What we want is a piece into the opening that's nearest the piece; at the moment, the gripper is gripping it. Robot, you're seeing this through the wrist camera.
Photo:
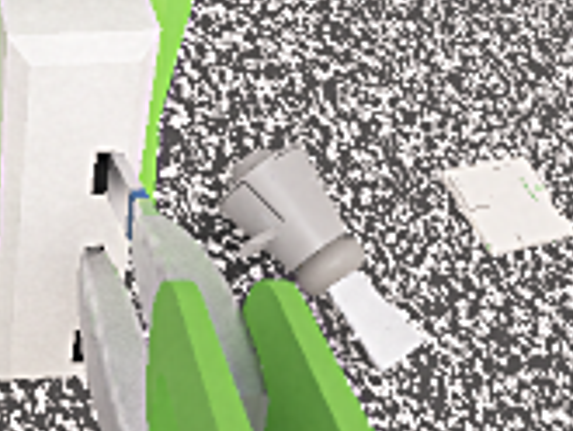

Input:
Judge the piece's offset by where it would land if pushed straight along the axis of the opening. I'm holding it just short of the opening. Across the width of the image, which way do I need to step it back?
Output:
To the left.

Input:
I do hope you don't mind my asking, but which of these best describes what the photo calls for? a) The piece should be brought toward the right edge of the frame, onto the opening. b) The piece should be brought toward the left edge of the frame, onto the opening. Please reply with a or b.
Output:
b

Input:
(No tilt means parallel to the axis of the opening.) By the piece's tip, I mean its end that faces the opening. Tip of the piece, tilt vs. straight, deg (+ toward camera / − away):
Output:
-13°

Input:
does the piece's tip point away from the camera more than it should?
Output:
yes

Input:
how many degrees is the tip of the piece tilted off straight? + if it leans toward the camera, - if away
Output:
-13°

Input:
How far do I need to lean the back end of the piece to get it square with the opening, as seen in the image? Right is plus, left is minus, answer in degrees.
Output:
-6°
